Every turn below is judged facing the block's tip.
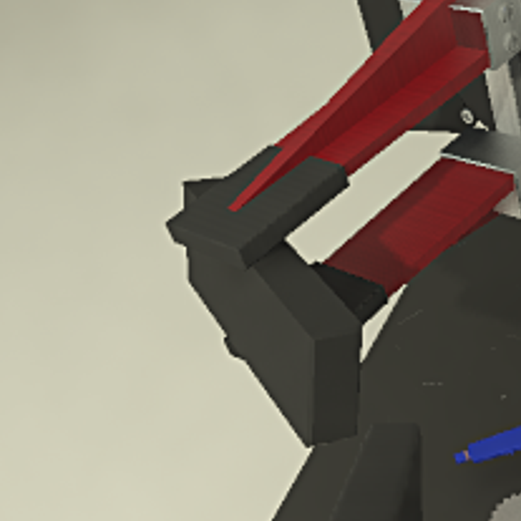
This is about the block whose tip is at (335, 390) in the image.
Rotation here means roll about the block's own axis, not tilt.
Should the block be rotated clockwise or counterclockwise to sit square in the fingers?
counterclockwise
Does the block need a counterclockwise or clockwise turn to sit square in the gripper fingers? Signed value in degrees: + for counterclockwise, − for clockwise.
21
